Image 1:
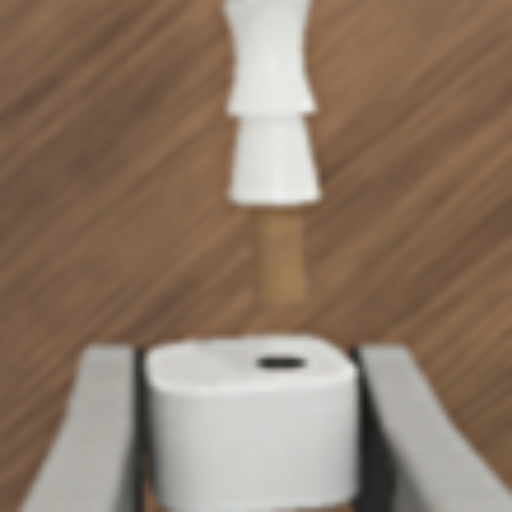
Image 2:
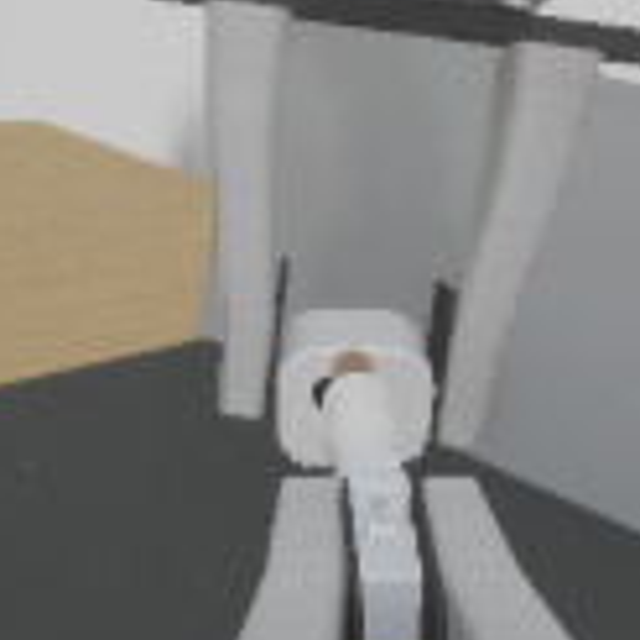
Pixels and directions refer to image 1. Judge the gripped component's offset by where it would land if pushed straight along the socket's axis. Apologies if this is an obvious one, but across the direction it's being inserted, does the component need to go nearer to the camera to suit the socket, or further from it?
further
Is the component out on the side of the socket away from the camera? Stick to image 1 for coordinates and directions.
No
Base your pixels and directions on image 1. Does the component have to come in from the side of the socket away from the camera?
No
